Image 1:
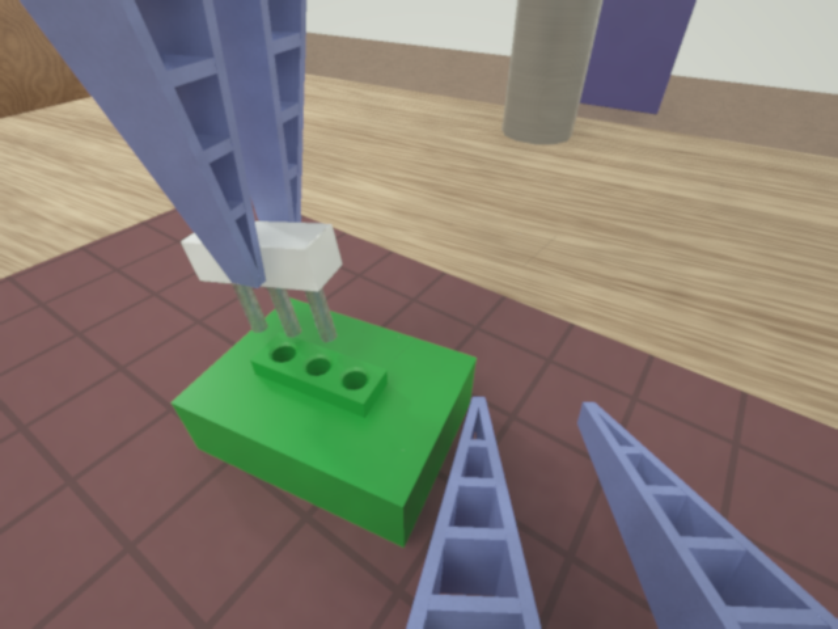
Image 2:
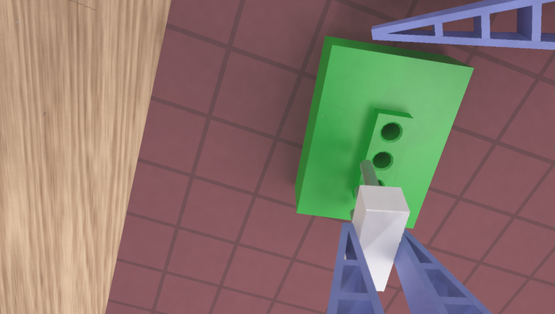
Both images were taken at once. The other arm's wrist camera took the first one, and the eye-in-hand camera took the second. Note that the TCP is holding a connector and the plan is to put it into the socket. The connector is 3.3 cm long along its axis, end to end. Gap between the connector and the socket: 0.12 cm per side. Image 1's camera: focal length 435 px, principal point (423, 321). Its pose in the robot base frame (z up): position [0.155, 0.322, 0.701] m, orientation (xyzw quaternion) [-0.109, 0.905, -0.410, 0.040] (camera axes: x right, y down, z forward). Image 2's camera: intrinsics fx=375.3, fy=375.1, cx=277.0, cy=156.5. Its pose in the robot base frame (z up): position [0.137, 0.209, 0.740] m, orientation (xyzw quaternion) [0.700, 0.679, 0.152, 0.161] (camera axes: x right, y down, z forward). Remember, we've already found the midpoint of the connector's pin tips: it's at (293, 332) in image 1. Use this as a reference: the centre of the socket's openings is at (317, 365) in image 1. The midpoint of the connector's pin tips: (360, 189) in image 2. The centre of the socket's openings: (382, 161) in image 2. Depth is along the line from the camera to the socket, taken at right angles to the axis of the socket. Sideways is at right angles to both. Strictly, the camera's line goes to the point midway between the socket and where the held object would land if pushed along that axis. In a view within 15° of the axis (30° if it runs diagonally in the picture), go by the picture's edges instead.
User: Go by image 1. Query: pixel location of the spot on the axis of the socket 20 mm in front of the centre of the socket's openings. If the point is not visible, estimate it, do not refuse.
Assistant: (306, 310)

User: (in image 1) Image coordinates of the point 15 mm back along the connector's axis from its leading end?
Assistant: (277, 290)

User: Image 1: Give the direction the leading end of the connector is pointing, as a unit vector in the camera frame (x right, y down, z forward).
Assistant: [0.12, 0.79, 0.60]

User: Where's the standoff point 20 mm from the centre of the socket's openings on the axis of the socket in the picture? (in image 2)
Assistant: (397, 187)

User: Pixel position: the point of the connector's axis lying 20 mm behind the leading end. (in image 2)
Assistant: (369, 226)

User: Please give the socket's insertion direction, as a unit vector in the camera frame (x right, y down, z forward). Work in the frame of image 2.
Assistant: [0.01, -0.43, 0.90]

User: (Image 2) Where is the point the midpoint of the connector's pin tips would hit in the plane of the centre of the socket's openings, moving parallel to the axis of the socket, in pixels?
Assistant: (359, 186)

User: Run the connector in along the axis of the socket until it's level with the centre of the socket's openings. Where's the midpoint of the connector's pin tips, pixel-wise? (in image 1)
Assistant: (295, 339)

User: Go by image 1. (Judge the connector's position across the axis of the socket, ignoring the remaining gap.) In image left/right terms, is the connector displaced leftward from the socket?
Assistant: Yes

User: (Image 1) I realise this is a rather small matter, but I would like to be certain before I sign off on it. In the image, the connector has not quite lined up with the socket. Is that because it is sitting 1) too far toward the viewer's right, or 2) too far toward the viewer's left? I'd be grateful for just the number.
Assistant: 2

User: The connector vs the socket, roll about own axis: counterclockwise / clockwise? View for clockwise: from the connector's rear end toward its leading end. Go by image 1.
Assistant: counterclockwise

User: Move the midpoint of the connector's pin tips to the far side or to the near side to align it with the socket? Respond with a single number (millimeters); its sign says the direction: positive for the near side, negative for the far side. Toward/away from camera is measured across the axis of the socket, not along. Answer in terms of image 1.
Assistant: 12.8

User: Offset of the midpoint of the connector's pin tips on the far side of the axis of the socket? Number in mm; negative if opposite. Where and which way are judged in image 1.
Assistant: 12.8

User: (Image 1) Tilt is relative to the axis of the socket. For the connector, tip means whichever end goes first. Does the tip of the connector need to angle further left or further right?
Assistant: Further left

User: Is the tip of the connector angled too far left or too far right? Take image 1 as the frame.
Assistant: Too far right

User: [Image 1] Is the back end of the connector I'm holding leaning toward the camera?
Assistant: No.

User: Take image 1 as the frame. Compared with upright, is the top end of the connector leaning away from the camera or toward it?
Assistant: away
